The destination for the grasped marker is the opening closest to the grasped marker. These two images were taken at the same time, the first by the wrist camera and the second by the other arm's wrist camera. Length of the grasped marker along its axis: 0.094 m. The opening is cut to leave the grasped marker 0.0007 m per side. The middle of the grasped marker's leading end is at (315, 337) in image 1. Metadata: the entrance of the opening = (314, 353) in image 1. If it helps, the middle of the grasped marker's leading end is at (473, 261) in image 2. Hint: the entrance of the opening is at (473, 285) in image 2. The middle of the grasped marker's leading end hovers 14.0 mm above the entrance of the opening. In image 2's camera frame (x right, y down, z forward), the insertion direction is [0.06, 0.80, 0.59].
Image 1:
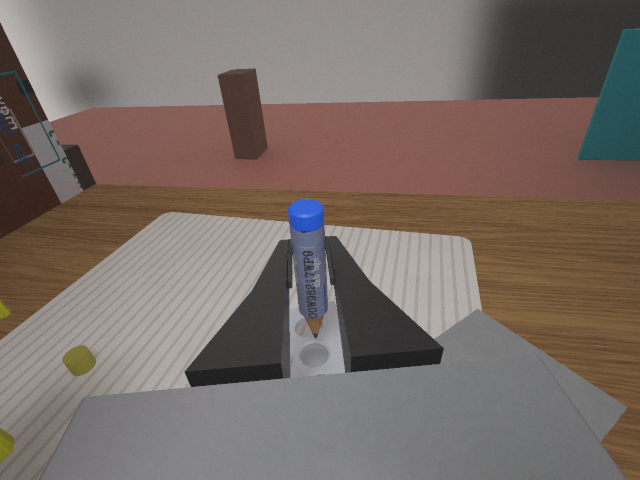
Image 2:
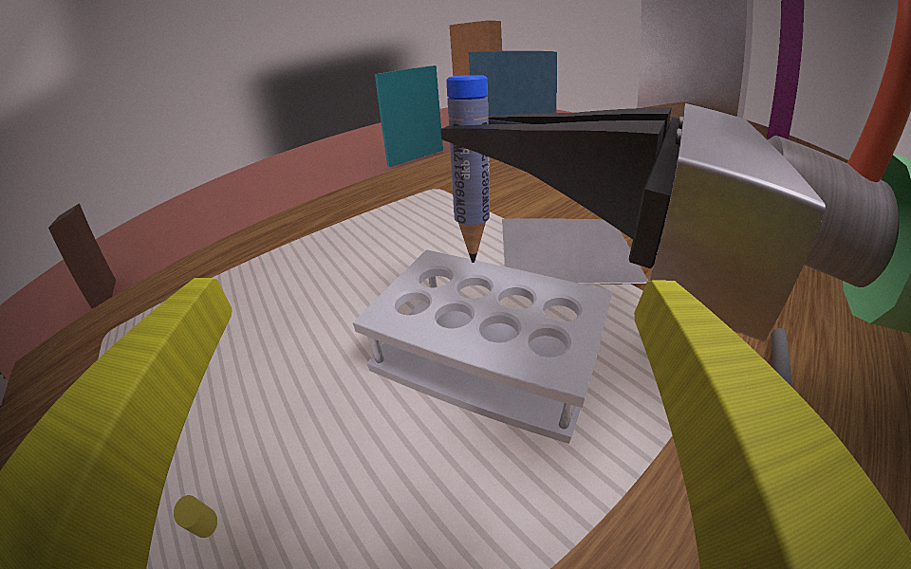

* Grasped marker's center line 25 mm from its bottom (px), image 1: (313, 309)
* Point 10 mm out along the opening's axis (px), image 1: (312, 343)
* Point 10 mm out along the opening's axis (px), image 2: (472, 270)
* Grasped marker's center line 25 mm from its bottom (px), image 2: (471, 219)
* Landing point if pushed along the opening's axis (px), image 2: (474, 283)
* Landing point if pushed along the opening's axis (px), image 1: (317, 351)

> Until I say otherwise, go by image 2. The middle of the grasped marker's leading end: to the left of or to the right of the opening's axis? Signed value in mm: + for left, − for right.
0

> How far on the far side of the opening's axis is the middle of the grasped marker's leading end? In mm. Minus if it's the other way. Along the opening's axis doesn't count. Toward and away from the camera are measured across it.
2

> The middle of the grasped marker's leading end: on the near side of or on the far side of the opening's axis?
Far side

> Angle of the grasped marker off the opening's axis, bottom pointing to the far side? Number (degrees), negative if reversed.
-0.8

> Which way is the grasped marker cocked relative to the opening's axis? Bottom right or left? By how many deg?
1.1° left
